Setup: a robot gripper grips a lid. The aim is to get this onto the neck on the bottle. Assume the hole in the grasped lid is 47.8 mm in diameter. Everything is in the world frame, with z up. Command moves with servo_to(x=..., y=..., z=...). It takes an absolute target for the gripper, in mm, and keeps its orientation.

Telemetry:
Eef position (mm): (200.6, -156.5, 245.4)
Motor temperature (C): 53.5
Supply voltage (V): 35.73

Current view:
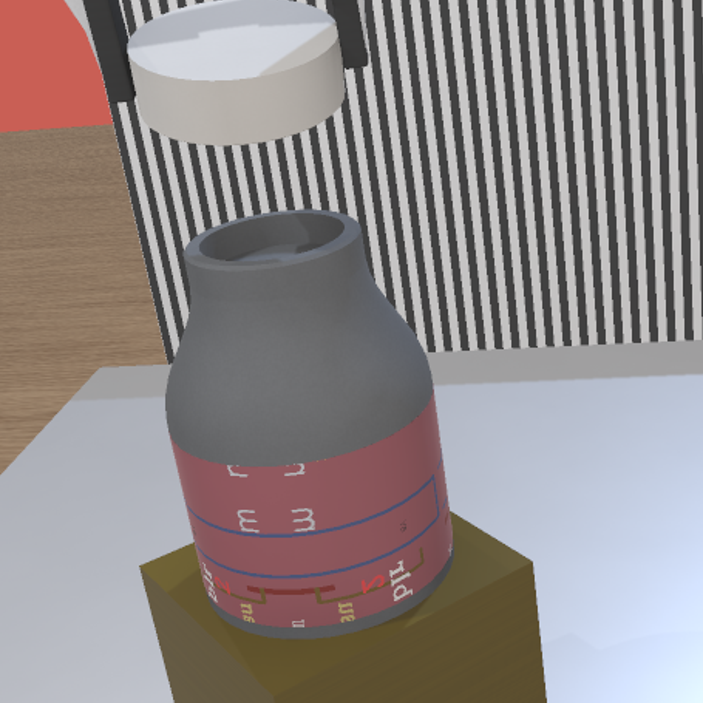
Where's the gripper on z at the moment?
245.4 mm
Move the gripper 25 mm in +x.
servo_to(x=225.6, y=-156.5, z=245.4)
